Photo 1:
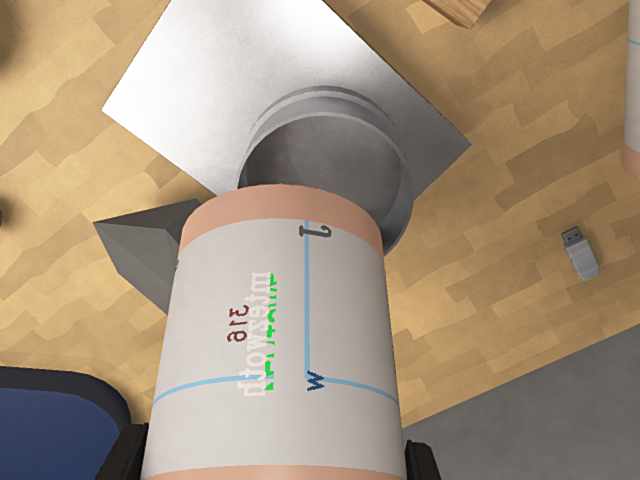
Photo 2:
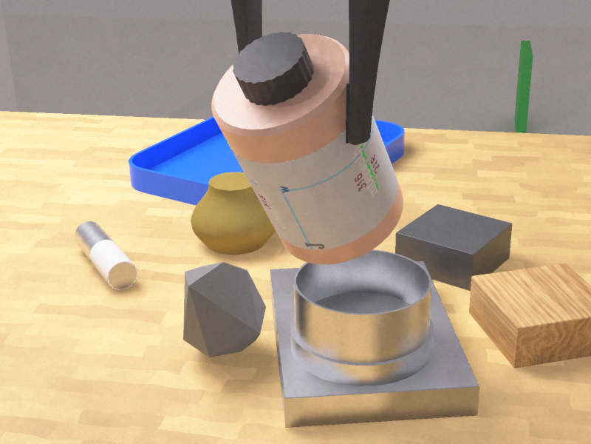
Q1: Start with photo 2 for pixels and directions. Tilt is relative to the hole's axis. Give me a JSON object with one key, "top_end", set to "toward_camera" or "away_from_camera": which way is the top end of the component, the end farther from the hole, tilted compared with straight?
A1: {"top_end": "toward_camera"}
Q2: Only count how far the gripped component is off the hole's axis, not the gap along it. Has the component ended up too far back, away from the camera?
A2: Yes
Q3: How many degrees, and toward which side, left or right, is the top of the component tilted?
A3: 17 degrees, left
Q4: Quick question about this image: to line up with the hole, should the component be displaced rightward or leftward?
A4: It should be displaced rightward.
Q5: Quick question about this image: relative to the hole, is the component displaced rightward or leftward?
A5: It's displaced leftward.
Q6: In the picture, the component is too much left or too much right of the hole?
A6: Too much left
